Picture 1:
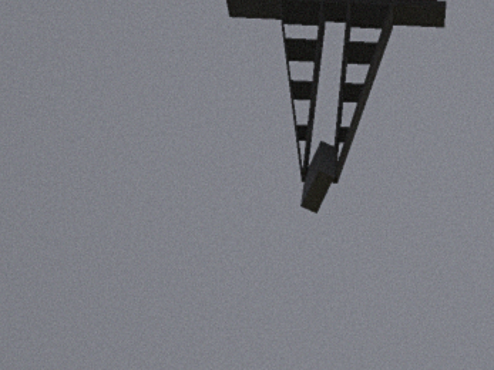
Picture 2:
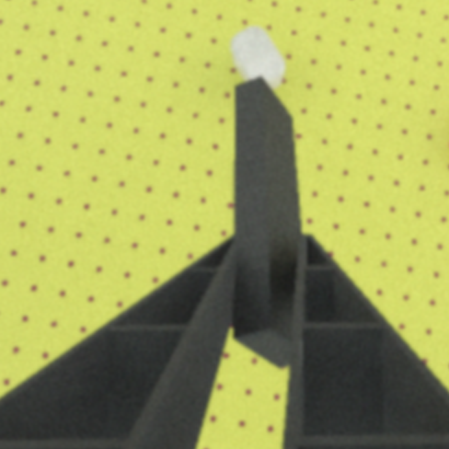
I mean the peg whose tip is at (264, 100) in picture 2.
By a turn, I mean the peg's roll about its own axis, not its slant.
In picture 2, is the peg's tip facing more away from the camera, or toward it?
Away
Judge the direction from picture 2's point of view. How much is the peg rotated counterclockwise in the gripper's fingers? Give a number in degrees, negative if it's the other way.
+23.3
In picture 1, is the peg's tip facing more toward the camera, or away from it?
Toward
